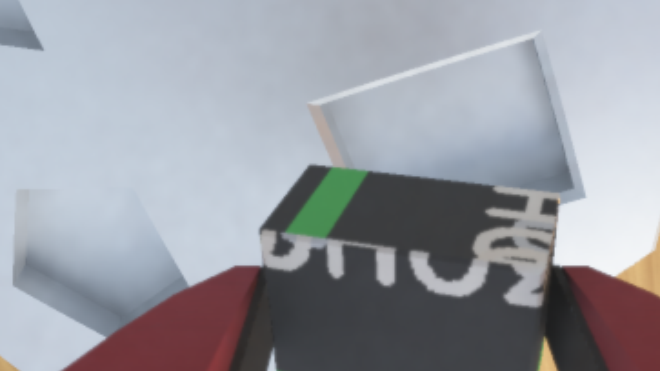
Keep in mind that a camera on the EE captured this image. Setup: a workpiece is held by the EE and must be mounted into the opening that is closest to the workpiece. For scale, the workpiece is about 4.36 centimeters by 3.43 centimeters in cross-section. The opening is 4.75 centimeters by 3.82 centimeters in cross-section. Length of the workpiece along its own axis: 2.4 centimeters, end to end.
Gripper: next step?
Tilt the workpiece's rear end 15° to the right and 3° away from the viewer, pivoting on its leading end. Twist it 18° anticlockwise, as seen from its rear end. Shift the workpiece 6.1 mm to the right and 1.5 mm toward the viewer. Then push it straight in.
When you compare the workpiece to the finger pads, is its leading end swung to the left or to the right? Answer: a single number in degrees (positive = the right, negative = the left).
16
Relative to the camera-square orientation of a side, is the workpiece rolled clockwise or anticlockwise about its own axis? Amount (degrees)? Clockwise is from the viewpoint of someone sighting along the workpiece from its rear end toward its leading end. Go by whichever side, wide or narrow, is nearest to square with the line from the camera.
Anticlockwise, 18°
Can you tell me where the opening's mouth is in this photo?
x=452, y=151
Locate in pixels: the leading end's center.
x=431, y=261
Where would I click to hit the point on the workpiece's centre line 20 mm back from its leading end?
x=402, y=328
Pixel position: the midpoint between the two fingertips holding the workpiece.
x=411, y=301
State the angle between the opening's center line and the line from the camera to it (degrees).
28°
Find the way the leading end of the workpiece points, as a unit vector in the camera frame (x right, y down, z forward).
[0.27, -0.48, 0.83]
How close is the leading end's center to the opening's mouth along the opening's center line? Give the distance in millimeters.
37.7 mm
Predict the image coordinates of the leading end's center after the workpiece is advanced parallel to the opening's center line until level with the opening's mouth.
x=425, y=160
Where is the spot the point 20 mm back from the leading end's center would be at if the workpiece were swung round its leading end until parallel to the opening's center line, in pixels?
x=435, y=333
